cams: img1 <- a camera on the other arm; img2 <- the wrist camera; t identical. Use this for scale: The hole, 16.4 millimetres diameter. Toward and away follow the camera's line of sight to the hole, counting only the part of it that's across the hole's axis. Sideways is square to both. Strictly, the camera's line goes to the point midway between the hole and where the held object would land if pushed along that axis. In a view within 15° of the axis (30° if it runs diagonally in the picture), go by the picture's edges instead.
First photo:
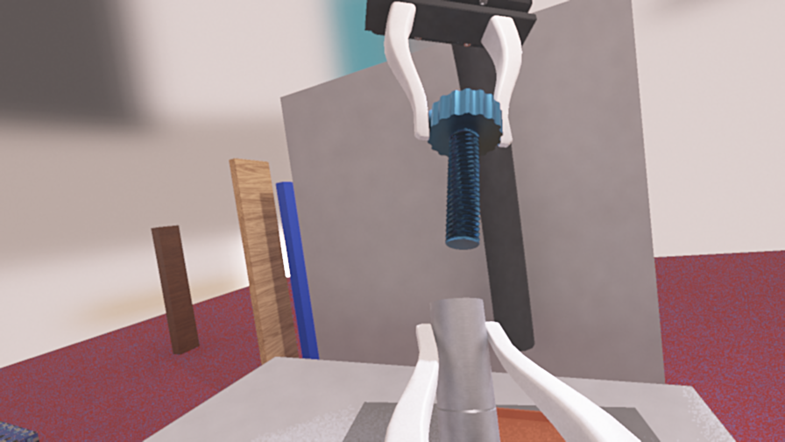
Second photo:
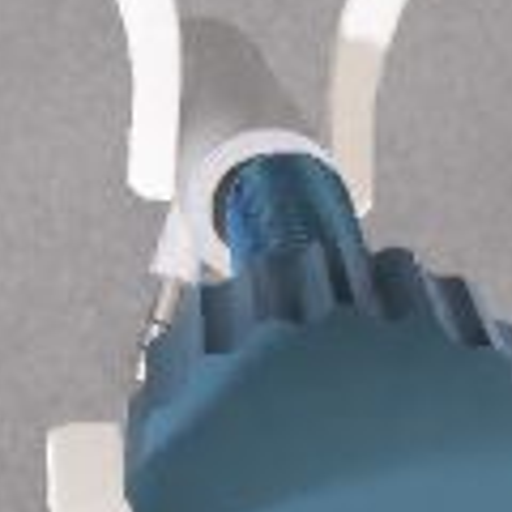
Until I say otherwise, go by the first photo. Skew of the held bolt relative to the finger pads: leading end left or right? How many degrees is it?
Left, 6°

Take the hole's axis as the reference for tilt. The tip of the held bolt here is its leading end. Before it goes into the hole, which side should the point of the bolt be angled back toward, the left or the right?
It should be angled back toward the right.

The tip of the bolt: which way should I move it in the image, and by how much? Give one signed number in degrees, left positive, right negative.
-7°

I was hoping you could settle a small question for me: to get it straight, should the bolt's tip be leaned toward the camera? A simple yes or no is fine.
No

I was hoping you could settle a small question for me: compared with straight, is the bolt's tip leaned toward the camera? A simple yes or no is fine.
Yes

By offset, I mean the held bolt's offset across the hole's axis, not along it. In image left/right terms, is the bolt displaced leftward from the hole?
No

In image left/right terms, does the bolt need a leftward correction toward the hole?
Yes

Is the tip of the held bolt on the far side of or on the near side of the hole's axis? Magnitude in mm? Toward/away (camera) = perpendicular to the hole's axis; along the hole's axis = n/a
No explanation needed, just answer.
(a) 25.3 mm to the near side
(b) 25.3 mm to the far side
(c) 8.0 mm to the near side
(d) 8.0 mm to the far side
c

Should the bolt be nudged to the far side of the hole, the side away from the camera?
Yes

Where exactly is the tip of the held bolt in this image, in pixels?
(462, 244)

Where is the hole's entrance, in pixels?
(455, 302)

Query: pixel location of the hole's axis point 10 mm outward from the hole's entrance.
(453, 280)

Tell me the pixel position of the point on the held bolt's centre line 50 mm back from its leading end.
(463, 152)

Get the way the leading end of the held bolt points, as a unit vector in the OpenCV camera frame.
[-0.09, 0.93, -0.37]

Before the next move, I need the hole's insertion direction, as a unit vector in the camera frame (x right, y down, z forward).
[0.03, 0.94, -0.35]

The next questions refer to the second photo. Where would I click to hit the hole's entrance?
(267, 207)

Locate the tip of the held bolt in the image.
(288, 206)

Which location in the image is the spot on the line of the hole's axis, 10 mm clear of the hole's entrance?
(280, 234)

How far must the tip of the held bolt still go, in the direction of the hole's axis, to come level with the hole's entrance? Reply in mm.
24.3 mm

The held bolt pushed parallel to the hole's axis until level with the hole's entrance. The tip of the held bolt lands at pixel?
(253, 145)

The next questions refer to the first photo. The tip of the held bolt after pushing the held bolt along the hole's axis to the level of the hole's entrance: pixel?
(468, 298)
